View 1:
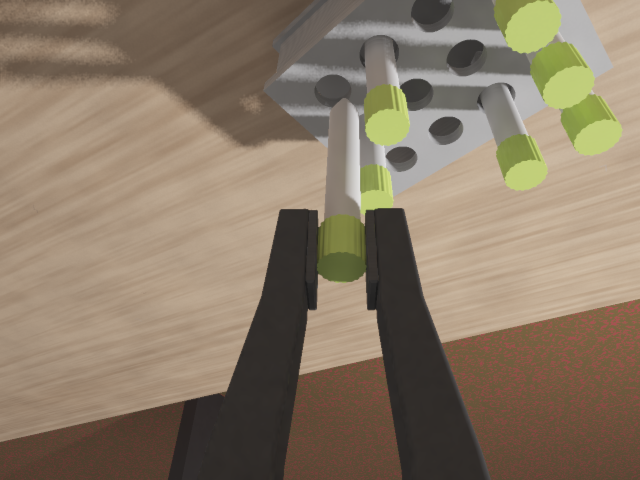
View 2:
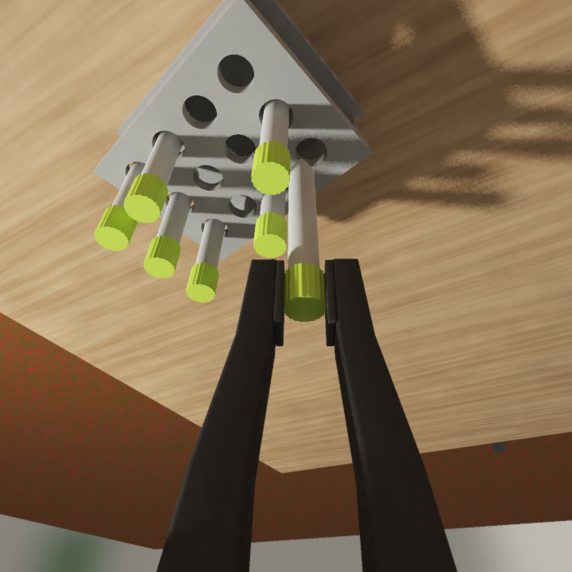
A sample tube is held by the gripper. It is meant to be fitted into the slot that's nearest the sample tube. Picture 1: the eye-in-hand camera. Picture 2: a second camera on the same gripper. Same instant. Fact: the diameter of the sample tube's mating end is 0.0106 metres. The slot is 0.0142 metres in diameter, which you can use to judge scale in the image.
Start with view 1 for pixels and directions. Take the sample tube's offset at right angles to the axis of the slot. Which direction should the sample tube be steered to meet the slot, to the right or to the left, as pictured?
It should be steered to the left.
